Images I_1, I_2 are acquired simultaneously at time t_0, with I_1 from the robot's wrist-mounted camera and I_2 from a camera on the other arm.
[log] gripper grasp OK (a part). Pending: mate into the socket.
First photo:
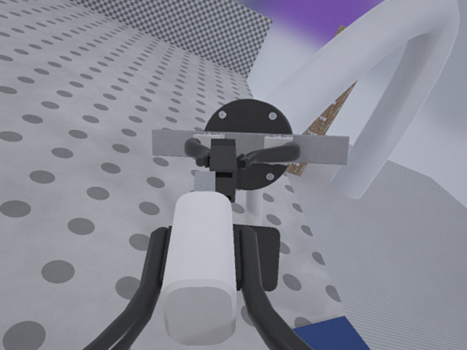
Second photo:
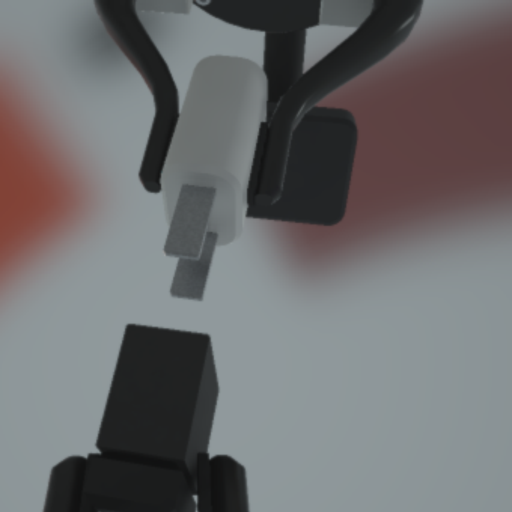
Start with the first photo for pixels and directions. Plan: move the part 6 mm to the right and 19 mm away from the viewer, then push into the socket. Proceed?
No. Swing the part's back end 5° away from the viewer, pivoting on its tip. Then make that move, and slide it straight in.
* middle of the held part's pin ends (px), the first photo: (206, 188)
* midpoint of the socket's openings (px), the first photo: (222, 186)
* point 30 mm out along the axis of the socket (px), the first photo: (223, 242)
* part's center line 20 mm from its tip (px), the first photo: (204, 230)
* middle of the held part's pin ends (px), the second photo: (183, 278)
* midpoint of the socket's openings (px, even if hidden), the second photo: (177, 357)
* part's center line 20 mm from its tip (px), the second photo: (205, 194)
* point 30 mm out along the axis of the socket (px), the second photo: (215, 185)
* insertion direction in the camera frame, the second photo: [-0.19, 0.91, -0.38]
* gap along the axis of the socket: 23 mm
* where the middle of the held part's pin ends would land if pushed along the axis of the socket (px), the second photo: (155, 398)
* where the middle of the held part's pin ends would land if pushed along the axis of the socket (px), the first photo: (208, 148)

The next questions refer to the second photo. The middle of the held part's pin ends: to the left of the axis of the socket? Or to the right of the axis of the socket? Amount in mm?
left, 2 mm

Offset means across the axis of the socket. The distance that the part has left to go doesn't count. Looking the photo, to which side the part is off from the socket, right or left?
Left

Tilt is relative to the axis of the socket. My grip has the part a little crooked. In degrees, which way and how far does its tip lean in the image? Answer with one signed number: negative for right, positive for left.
2°
